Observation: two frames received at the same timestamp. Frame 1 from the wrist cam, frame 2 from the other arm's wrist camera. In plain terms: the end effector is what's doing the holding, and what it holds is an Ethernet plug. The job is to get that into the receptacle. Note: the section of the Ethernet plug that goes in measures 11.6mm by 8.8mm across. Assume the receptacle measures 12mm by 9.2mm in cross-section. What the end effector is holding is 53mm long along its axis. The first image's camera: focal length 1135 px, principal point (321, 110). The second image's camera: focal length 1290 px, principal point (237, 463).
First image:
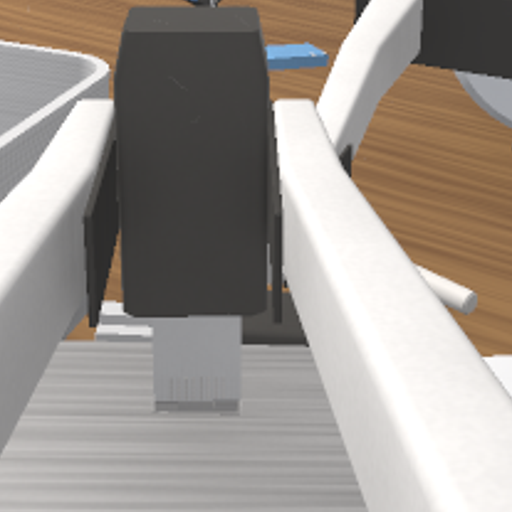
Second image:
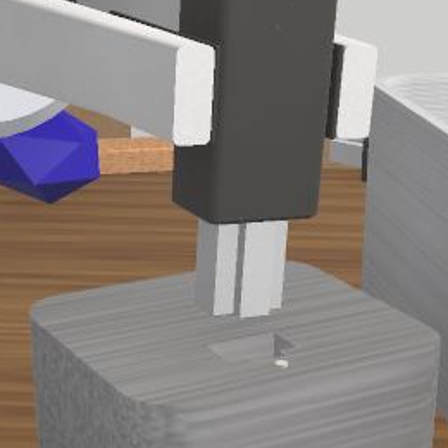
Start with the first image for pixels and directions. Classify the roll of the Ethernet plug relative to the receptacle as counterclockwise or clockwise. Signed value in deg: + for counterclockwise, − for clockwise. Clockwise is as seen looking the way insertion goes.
-1.8
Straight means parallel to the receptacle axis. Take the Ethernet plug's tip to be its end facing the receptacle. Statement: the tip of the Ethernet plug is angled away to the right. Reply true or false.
true
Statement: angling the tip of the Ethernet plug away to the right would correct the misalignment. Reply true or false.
false
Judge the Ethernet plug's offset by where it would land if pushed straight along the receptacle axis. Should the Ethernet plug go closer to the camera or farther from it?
Farther
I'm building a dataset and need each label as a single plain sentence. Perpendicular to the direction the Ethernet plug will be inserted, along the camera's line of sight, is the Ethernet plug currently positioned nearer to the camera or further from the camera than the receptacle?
It is positioned nearer to the camera.
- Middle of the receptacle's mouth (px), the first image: (197, 398)
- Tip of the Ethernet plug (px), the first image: (198, 388)
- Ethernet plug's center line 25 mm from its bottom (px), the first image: (195, 224)
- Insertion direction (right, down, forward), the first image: [-0.09, 0.94, 0.33]
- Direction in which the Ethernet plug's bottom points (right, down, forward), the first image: [-0.02, 0.94, 0.33]
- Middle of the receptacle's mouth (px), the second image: (252, 346)
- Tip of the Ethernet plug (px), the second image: (237, 306)
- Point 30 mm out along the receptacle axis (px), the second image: (254, 149)
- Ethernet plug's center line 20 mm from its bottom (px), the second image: (246, 176)
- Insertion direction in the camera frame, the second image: [-0.01, 0.89, 0.45]
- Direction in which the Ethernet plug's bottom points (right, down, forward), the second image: [-0.07, 0.90, 0.43]
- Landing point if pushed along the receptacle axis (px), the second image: (237, 336)
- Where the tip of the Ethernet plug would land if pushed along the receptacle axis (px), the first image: (196, 418)
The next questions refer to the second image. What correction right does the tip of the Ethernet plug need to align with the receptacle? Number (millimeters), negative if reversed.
2.4
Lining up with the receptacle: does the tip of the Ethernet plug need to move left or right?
Right
